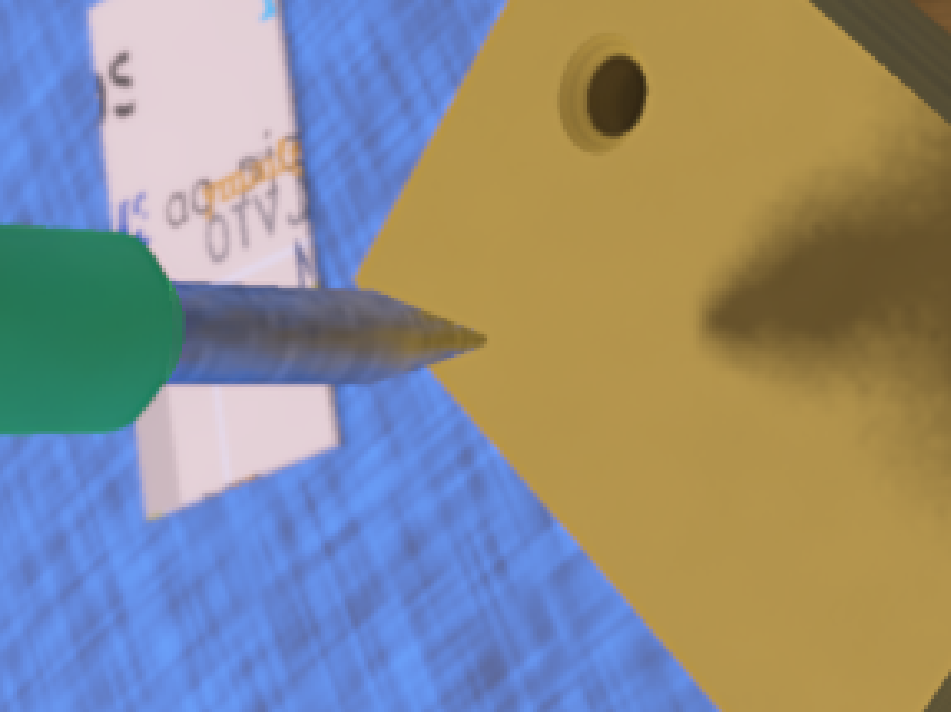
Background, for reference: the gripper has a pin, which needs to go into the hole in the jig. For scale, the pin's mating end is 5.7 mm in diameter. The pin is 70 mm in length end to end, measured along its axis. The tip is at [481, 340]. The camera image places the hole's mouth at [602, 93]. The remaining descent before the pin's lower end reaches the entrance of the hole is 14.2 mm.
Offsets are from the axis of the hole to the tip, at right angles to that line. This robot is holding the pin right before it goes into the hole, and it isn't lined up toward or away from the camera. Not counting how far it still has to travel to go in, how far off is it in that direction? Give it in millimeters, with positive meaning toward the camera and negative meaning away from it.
+7.4 mm
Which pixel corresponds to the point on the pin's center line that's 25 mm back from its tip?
[97, 331]
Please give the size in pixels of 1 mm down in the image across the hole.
14.1
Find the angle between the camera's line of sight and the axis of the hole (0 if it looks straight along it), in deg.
47°
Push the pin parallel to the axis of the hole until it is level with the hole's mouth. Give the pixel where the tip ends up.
[646, 348]
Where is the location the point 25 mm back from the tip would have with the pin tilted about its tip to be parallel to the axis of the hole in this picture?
[97, 323]
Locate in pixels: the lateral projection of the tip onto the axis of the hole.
[438, 62]
